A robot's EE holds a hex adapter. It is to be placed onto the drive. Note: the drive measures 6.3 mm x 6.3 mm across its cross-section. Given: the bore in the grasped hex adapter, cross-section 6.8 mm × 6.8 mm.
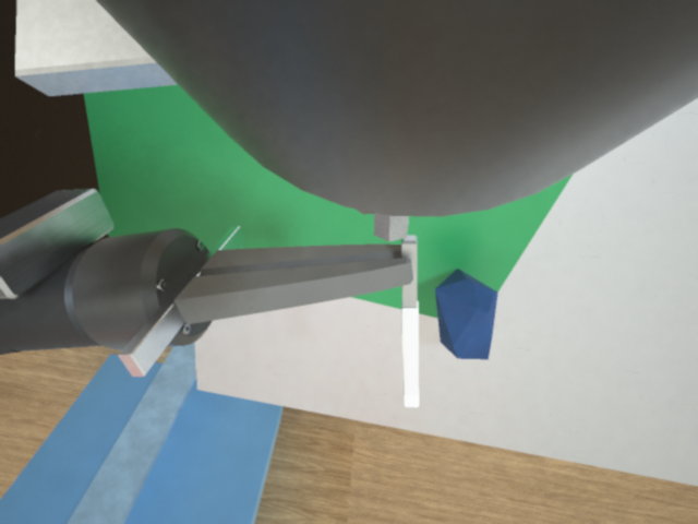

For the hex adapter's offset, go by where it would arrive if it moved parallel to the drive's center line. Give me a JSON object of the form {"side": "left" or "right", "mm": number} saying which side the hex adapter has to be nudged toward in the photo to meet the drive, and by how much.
{"side": "right", "mm": 7}
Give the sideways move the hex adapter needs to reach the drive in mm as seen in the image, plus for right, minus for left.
+7 mm
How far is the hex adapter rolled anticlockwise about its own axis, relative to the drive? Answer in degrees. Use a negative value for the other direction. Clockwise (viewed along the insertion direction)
-3
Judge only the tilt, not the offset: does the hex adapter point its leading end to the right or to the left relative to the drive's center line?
Left
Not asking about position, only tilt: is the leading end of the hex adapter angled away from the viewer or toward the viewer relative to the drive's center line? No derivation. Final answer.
Away
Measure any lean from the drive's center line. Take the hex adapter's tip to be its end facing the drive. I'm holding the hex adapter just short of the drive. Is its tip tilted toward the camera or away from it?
Away from the camera.
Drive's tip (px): (409, 238)
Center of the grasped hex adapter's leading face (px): (391, 231)
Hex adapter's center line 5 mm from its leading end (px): (391, 221)
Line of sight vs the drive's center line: 62°
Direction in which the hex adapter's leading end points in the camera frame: [0.03, 0.79, 0.62]
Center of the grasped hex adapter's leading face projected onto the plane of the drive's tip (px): (391, 238)
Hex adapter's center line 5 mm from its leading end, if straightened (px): (390, 220)
